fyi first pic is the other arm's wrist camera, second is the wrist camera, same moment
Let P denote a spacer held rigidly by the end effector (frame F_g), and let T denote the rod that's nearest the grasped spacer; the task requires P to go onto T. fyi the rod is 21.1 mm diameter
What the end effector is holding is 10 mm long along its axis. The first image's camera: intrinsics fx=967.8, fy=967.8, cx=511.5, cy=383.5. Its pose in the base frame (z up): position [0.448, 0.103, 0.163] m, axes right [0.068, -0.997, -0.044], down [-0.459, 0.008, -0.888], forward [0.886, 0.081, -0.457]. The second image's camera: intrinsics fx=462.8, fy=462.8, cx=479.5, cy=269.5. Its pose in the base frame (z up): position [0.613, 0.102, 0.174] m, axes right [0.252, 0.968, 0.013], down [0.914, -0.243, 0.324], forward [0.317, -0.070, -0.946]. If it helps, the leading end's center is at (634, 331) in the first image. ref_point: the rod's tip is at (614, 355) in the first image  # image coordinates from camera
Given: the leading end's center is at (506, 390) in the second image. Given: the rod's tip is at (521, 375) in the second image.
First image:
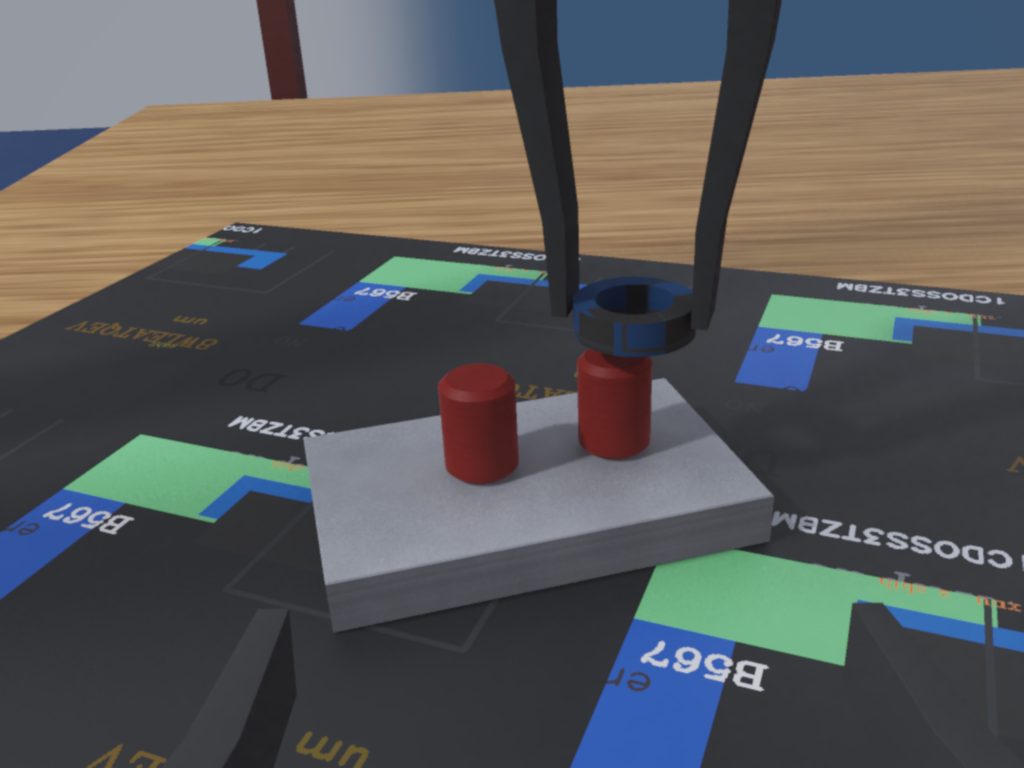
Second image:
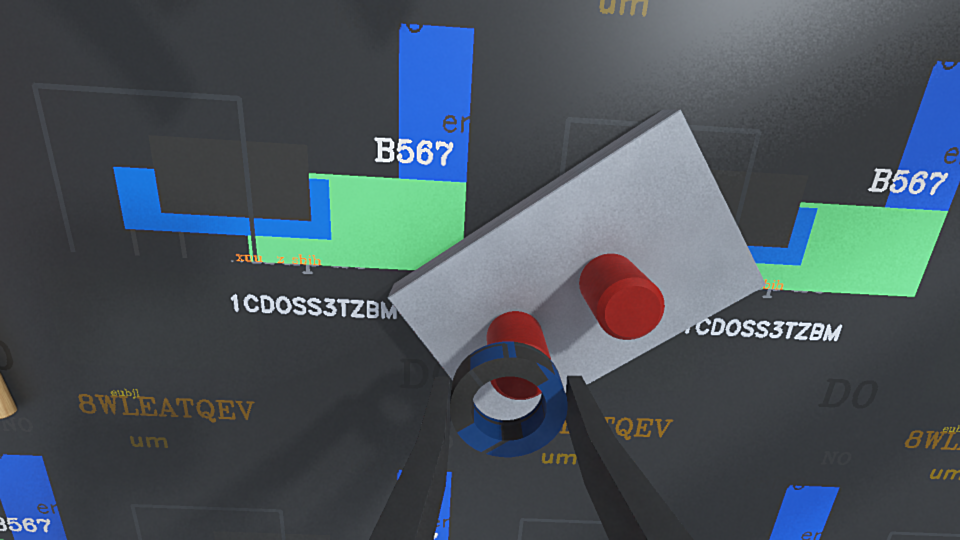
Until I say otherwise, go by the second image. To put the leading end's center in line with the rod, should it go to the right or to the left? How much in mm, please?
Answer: right, 5 mm

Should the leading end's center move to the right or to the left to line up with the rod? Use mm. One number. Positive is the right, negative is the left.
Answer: 5
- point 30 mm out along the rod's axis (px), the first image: (615, 253)
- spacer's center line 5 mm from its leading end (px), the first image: (634, 314)
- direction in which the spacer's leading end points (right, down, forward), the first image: [0.04, 0.89, 0.46]
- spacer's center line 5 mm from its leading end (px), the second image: (507, 399)
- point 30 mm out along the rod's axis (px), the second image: (533, 438)
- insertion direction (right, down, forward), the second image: [-0.01, -0.32, 0.95]
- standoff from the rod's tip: 8 mm
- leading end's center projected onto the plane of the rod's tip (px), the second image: (504, 376)
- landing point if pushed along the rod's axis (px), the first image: (633, 357)

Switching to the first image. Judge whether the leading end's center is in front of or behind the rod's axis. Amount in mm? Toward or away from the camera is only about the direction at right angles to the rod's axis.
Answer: in front, 1 mm

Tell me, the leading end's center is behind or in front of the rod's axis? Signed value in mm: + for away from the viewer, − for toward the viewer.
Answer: -1

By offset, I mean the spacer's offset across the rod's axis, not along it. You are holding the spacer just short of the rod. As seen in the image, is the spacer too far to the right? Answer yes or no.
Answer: Yes

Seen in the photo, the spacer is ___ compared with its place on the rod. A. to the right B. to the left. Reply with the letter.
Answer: A
